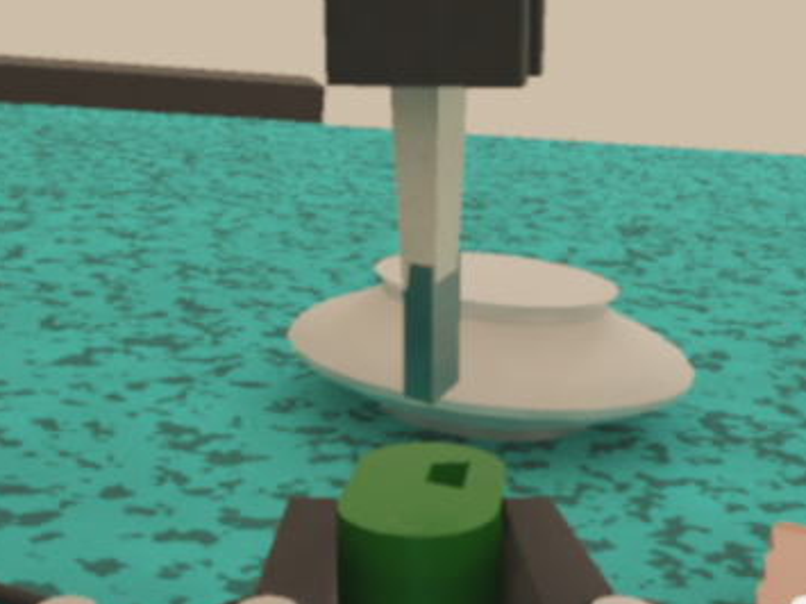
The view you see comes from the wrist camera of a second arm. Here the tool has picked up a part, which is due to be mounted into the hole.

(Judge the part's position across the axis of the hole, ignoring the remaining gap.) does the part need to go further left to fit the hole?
no
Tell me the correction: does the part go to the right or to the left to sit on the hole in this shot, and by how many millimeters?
To the right, 2 millimeters
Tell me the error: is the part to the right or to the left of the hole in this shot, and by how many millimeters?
To the left, 2 millimeters
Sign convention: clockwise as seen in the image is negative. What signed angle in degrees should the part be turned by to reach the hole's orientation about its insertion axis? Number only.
15.7
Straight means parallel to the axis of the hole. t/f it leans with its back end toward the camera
true
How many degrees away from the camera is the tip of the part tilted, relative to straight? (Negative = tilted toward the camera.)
3.8°
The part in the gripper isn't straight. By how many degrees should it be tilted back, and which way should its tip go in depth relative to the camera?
3.8°, tip toward the camera
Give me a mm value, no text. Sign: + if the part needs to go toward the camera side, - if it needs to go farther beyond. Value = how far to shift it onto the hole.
3
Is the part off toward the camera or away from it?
away
